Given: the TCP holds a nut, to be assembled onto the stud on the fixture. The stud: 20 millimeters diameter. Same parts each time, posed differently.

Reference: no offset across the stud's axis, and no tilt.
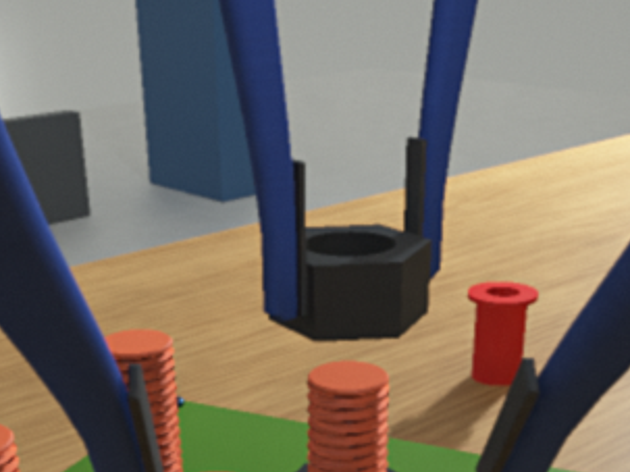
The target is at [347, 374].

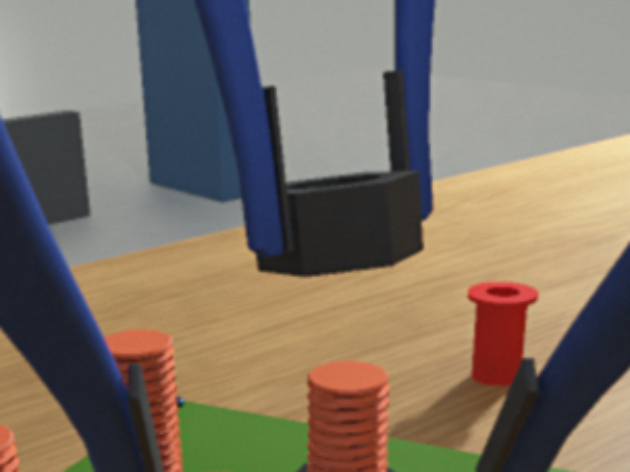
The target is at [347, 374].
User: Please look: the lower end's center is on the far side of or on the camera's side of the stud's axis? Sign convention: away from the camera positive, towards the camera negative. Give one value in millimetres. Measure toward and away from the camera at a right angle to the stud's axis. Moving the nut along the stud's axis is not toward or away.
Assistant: -3
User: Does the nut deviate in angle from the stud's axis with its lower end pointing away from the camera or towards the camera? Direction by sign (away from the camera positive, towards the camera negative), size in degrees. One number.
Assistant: -7
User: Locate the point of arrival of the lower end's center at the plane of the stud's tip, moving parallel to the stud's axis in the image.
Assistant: [340, 380]

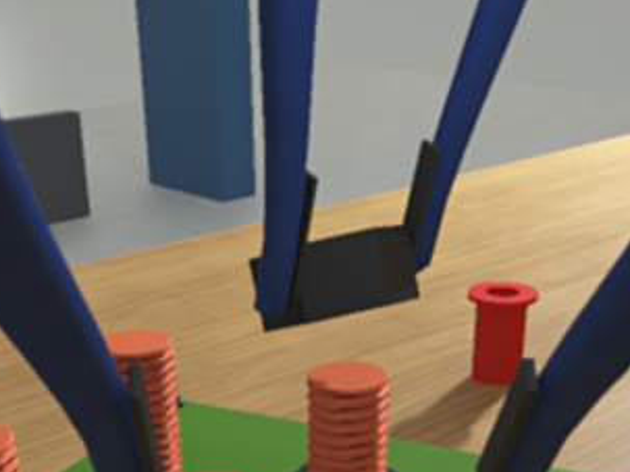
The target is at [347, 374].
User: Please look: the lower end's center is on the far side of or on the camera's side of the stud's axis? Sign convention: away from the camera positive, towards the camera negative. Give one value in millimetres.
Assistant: 2
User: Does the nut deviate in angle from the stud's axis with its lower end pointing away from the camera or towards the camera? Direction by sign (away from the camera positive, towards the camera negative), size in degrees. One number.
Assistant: -18
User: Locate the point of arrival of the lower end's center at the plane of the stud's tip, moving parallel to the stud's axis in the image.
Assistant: [341, 372]

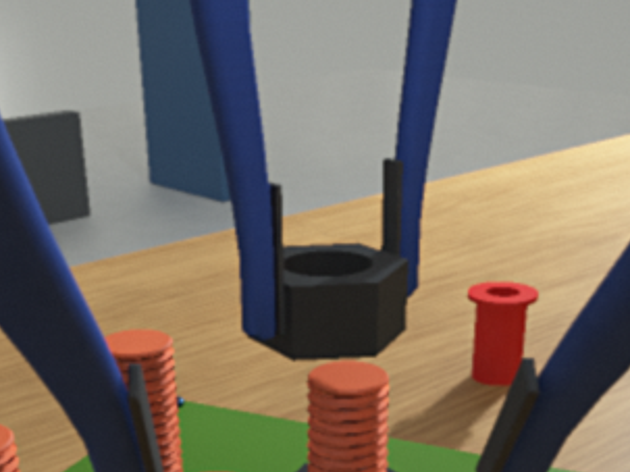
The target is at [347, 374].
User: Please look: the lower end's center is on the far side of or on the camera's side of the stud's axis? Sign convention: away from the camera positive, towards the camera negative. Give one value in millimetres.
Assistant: 1
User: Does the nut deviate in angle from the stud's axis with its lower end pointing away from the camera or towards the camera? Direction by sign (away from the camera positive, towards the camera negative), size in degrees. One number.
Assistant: 0
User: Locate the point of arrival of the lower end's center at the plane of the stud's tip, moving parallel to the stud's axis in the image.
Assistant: [327, 373]

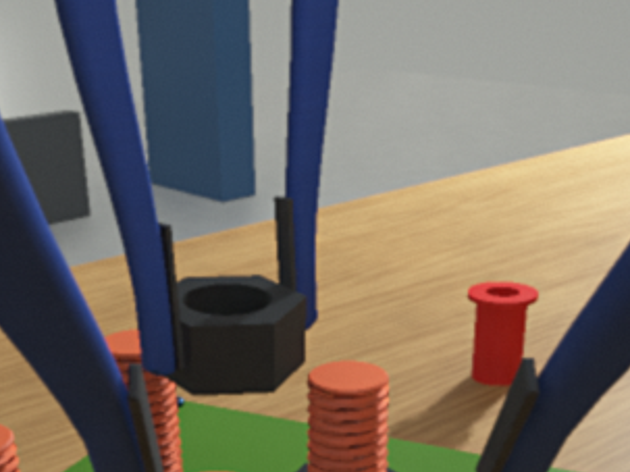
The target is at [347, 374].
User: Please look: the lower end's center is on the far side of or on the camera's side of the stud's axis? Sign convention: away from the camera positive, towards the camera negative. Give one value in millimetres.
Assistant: 4
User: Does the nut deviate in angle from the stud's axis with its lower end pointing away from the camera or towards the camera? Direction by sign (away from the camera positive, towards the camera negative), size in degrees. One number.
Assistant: 2
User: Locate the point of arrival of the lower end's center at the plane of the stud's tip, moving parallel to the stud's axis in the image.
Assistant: [228, 371]

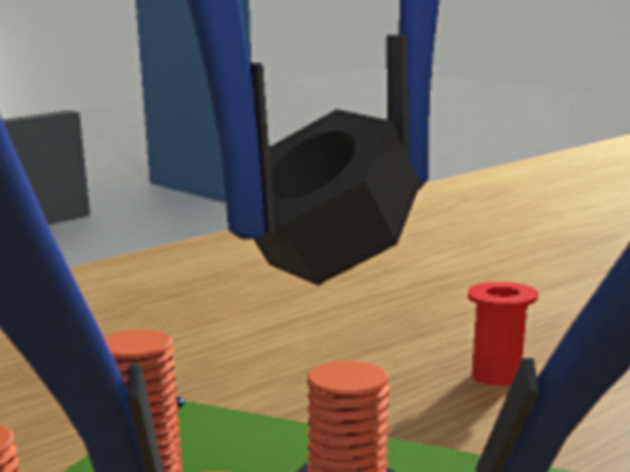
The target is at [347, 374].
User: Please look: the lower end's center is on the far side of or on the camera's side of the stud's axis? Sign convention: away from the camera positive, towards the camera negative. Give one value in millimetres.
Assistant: -3
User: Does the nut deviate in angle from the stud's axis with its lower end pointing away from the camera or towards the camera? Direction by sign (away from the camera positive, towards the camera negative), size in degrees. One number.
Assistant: 21
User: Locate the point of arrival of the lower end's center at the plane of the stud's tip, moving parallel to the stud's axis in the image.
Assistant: [343, 379]

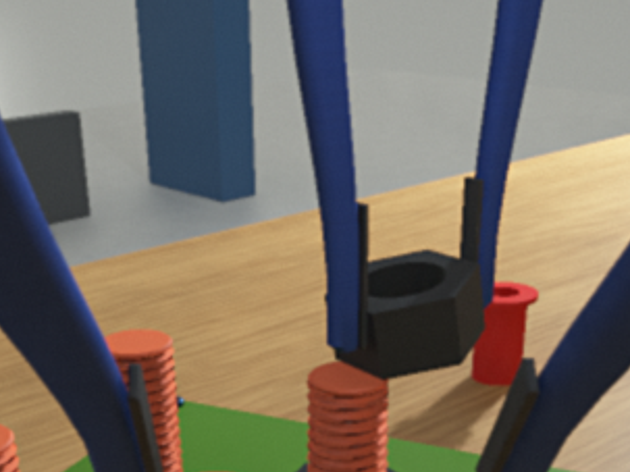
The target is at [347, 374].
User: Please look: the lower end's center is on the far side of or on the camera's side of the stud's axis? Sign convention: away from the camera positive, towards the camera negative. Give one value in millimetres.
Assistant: 12
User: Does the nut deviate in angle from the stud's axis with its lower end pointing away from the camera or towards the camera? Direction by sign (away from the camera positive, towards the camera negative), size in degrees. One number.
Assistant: 5
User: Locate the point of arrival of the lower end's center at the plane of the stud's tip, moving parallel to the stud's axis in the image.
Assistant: [409, 357]

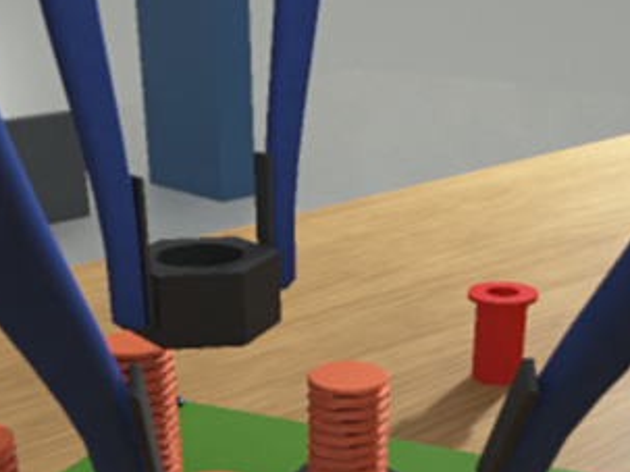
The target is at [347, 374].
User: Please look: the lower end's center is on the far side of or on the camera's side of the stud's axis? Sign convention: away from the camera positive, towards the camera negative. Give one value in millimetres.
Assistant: 6
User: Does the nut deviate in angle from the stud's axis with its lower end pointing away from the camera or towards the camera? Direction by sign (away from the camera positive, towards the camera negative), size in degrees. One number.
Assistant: -1
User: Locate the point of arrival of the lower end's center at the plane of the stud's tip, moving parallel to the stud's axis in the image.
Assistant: [206, 368]
